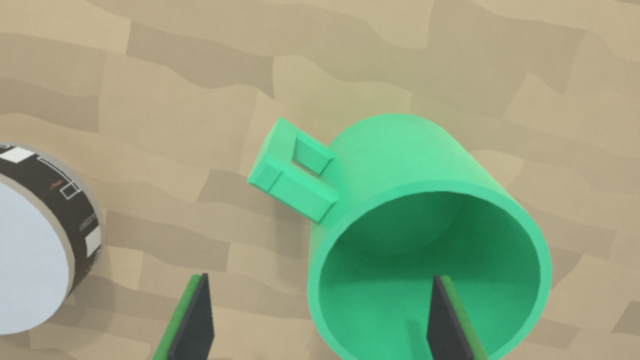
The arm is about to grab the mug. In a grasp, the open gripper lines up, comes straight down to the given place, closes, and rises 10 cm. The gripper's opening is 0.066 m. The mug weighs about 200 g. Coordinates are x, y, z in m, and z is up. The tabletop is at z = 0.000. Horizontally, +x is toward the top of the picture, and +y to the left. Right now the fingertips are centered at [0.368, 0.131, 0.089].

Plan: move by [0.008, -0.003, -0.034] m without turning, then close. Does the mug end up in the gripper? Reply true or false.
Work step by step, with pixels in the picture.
Open fingertips: [240, 228] and [419, 229]
Their height above the table: 0.055 m
Way in: clear.
The fingers overlap it by 0.027 m from their tips.
Width at the pads: 0.008 m
Once gripped, the pads press on it about 10° from head-on.
Weight: about 200 g
Center of mass: [391, 215], 0.031 m horizontally from the middle of where it's gripped
The pads can hold that.
Answer: true

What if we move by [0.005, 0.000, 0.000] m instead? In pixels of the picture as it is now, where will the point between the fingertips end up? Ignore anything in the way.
[320, 293]

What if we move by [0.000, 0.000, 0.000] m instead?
[320, 305]

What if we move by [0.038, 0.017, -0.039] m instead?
[272, 146]

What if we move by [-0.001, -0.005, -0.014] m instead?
[337, 281]

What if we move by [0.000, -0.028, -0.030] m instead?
[398, 253]

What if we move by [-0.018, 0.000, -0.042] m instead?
[320, 274]

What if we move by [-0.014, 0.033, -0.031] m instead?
[234, 282]
